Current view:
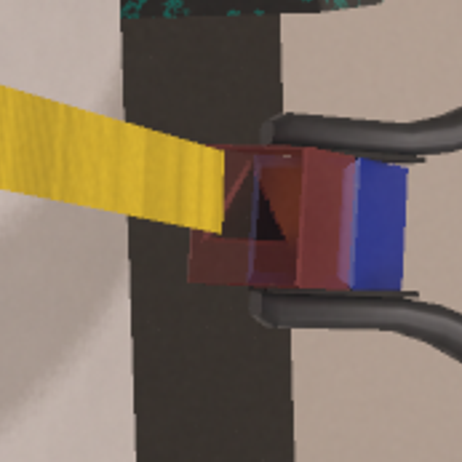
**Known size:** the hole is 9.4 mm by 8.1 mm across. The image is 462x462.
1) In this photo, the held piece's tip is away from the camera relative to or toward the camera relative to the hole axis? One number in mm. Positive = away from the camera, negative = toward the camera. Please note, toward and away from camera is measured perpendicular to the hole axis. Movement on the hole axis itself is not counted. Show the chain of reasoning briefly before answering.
Leading end at [203, 194], hole at [245, 214]
Gap along the axis ≈ 6.3 mm
Pushed straight in, it lands at [229, 197]
Its miss has a component of 18.4 px away from the camera
Scale that way ≈ 8.0 px/mm
Offset = 18.4 / 8.0 = 2.3 mm
=> 2.3
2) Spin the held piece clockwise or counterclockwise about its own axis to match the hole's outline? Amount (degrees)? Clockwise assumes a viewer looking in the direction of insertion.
Counterclockwise, 26 deg
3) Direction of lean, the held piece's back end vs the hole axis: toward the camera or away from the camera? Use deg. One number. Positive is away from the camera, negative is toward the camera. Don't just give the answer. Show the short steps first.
If it were straight, the held piece would be seen about 28° from end-on
It's seen about 29° from end-on
Its back end leans 29 - 28 = 1° away from the camera, so its leading end points toward the camera
=> 1
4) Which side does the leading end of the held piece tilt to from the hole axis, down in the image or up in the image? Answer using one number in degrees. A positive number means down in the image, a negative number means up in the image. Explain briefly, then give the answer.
Leading end at [203, 194]
30 mm back along its center line: [47, 156]
If it were straight, that would be at [52, 175]
The difference has a component of 18.3 px up in the image
At about 10.96 px/mm, that's 18.3 / 10.96 = 1.7 mm
Its back end leans asin(1.7 / 30) = 3° that way, so its leading end points down in the image
=> 3
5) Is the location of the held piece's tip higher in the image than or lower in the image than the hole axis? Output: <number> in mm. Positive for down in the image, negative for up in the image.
-1.7
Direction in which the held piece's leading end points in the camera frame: [0.34, 0.23, 0.91]
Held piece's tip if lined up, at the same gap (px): [220, 212]
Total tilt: 4 deg
